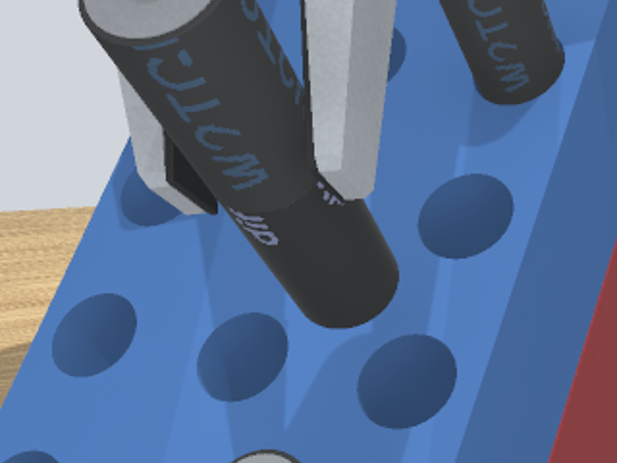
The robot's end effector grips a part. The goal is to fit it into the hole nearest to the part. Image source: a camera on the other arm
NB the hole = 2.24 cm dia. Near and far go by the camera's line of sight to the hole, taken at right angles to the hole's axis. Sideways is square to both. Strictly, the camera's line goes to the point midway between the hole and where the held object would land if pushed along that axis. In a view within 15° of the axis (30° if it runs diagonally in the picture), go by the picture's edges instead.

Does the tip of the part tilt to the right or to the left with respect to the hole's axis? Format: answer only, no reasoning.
Left
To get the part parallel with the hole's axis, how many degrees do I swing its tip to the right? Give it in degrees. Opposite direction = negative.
4
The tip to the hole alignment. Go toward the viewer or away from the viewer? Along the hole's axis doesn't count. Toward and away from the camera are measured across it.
Toward
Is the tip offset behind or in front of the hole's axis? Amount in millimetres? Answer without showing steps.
10.6 mm behind
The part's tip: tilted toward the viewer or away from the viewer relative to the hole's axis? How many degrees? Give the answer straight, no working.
5° away
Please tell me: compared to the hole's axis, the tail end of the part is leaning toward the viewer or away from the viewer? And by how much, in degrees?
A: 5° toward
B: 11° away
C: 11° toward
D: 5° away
A
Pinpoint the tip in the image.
[347, 282]
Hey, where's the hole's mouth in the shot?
[406, 380]
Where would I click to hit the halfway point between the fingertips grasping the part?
[260, 193]
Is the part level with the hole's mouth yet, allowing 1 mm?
No
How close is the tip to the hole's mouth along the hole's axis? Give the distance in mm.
21.2 mm
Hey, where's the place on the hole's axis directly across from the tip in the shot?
[361, 326]
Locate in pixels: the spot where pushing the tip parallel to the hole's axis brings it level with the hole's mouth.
[392, 339]
